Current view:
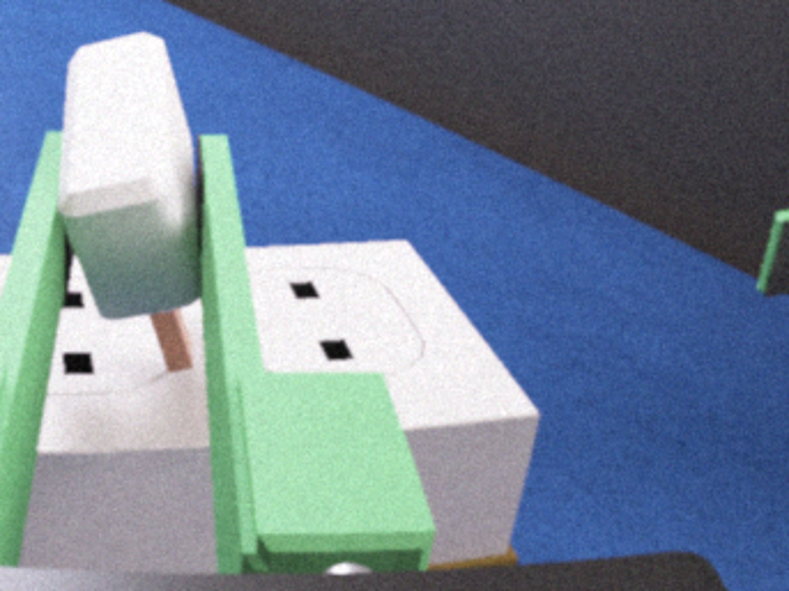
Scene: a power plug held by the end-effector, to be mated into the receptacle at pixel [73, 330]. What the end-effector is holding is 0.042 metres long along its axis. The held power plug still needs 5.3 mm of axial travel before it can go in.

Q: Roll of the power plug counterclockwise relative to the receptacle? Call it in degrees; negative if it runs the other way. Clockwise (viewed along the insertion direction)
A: -8
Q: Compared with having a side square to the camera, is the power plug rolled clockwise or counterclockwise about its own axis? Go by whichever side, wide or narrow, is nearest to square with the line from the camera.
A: clockwise
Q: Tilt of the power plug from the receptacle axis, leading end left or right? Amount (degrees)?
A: right, 16 degrees
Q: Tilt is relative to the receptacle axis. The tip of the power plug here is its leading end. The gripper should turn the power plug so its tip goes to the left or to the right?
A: So the tip goes to the left.
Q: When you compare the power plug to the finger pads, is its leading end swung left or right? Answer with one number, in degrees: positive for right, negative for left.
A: 15
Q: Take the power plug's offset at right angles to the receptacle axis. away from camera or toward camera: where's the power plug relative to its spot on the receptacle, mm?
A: toward camera, 2.7 mm
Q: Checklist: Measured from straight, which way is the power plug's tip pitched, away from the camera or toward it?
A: The tip is pitched 15° away from the camera.
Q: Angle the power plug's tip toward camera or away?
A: toward
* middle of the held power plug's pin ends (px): [178, 312]
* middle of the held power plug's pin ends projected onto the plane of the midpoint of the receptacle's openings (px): [177, 339]
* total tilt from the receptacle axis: 21 degrees
